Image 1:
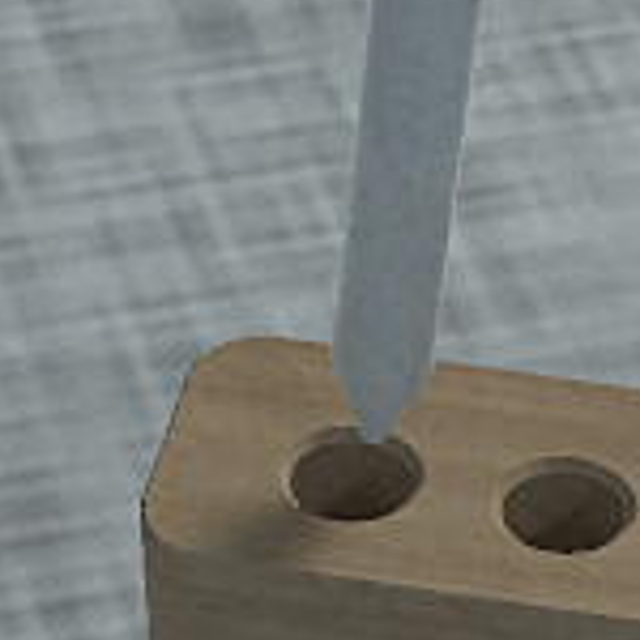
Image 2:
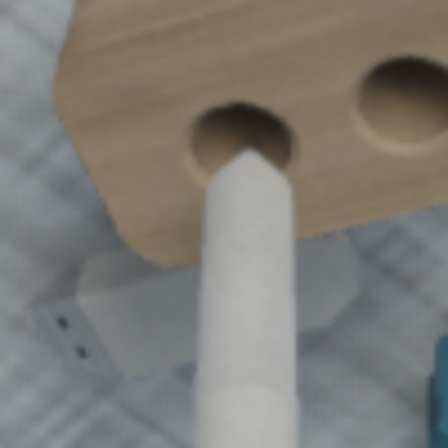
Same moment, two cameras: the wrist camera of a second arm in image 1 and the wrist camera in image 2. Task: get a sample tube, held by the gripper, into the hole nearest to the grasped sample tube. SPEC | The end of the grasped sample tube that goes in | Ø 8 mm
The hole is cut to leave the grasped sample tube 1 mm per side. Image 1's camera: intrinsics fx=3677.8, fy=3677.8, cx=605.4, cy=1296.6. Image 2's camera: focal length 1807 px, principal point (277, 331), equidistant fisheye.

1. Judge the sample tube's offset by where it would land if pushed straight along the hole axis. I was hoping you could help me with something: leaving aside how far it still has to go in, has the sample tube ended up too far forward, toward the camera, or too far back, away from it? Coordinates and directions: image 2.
forward

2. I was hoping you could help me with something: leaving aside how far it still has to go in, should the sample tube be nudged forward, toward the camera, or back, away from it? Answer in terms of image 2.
back

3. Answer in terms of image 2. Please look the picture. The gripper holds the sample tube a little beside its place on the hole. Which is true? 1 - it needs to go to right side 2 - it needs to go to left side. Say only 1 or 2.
2

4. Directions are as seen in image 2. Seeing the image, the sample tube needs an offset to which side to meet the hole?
The left

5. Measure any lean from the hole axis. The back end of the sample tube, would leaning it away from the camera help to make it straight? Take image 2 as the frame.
Yes

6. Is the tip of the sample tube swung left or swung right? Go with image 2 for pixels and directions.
It's swung left.

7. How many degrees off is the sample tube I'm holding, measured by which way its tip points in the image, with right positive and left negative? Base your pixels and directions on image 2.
-3°

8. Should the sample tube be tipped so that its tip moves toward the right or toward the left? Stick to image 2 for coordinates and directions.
Its tip should move toward the right.
